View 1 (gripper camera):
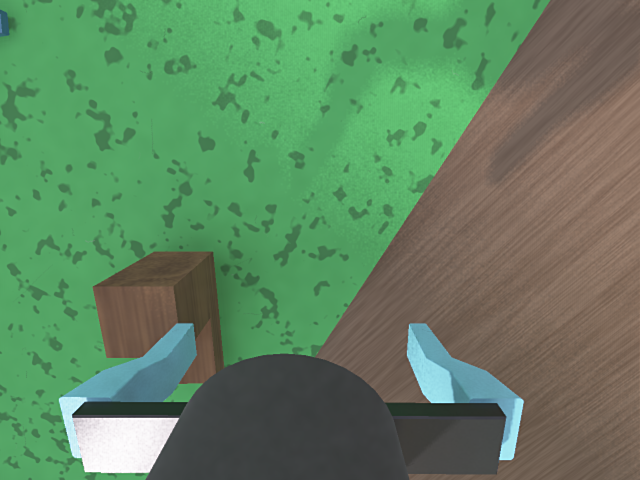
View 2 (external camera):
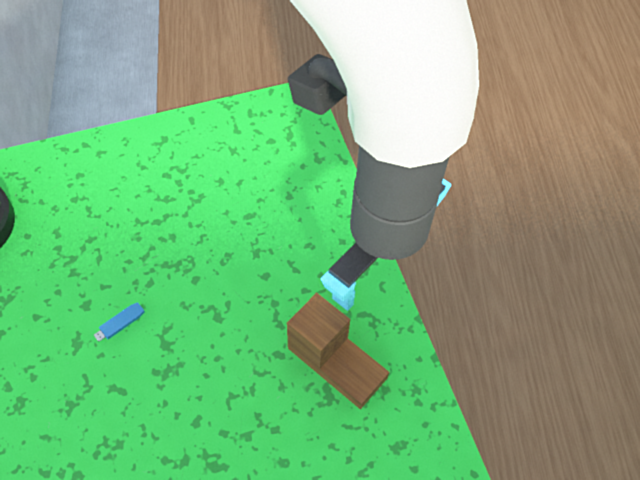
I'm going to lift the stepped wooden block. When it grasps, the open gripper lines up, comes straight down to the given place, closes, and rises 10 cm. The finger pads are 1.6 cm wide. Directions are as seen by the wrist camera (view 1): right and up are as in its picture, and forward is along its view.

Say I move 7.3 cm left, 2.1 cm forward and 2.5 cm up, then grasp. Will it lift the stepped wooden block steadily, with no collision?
Yes

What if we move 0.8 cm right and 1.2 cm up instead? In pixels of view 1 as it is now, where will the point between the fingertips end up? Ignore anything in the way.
[319, 313]

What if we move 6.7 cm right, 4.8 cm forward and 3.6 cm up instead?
[419, 253]
